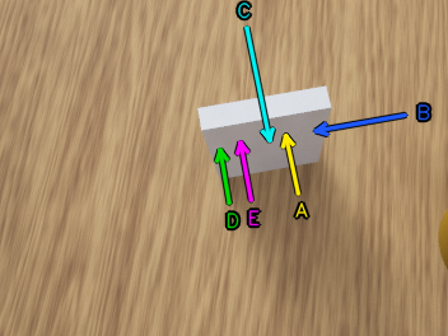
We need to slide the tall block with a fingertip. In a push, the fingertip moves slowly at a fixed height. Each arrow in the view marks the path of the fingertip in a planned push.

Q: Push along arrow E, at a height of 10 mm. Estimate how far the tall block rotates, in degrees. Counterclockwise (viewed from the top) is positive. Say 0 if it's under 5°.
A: -39
